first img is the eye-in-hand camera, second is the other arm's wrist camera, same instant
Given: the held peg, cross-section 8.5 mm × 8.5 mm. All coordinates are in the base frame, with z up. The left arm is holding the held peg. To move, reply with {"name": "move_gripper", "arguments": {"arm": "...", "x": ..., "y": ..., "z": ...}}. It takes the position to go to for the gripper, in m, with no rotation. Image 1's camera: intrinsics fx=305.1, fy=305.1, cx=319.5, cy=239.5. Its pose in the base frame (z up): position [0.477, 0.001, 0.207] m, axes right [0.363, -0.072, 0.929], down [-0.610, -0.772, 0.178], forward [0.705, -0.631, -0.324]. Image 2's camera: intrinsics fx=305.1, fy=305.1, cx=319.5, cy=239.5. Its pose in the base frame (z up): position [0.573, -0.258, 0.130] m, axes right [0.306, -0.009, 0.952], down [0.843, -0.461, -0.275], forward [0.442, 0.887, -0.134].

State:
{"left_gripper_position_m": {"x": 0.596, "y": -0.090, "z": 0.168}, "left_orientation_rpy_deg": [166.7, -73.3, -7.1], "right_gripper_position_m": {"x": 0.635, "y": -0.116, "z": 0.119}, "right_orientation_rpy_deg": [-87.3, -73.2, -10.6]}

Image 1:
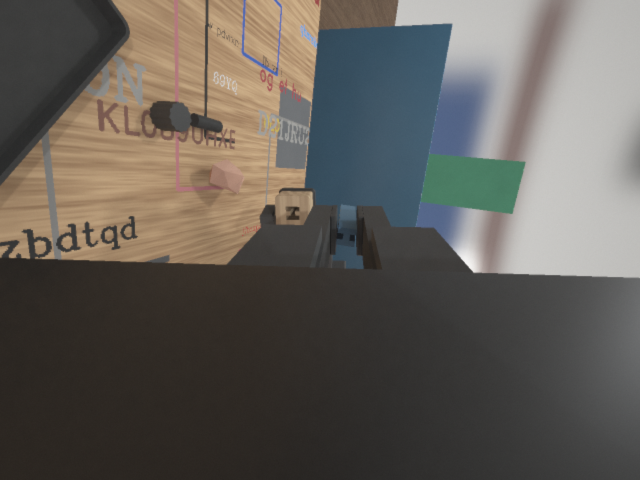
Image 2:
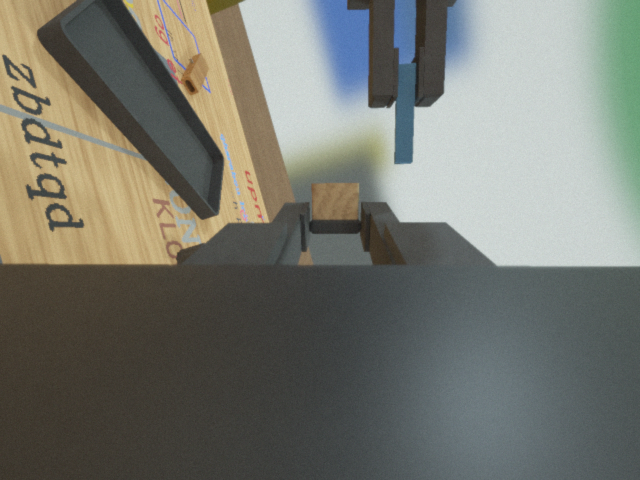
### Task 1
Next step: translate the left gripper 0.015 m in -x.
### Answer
{"name": "move_gripper", "arguments": {"arm": "left", "x": 0.581, "y": -0.090, "z": 0.168}}
